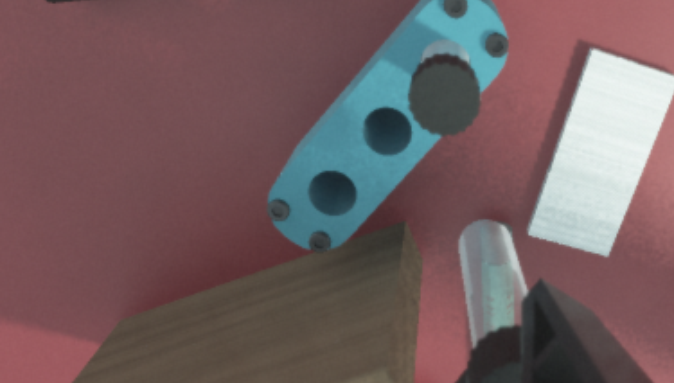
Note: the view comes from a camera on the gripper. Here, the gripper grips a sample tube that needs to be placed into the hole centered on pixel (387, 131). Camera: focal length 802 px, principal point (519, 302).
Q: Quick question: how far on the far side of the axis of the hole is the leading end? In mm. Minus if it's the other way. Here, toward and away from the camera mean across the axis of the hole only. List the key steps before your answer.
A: Leading end at (485, 243), hole at (387, 131)
Gap along the axis ≈ 37.7 mm
Pushed straight in, it lands at (479, 192)
Its miss has a component of 53.2 px further from the camera
Scale that way ≈ 3.46 px/mm
Offset = 53.2 / 3.46 = 15.4 mm
So: 15.4
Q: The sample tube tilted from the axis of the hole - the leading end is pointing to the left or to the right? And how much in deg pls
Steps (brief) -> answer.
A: Leading end at (485, 243)
50 mm back along its center line: (506, 341)
If it were straight, that would be at (495, 345)
The difference has a component of 11.1 px to the right
At about 5.26 px/mm, that's 11.1 / 5.26 = 2.1 mm
Its rear end leans asin(2.1 / 50) = 2° that way, so its leading end points to the left
So: left, 2 degrees
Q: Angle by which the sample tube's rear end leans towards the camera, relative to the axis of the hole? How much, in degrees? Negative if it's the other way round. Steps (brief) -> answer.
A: Leading end at (485, 243)
50 mm back along its center line: (506, 341)
If it were straight, that would be at (495, 345)
The difference has a component of 4.9 px nearer to the camera
At about 4.61 px/mm, that's 4.9 / 4.61 = 1.1 mm
Its rear end leans asin(1.1 / 50) = 1° that way, so its leading end points further from the camera
So: 1
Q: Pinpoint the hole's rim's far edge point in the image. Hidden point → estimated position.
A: (386, 155)
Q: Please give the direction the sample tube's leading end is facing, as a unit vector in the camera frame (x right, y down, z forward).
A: [-0.12, -0.44, 0.89]
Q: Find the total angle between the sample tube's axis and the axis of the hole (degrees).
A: 3 degrees
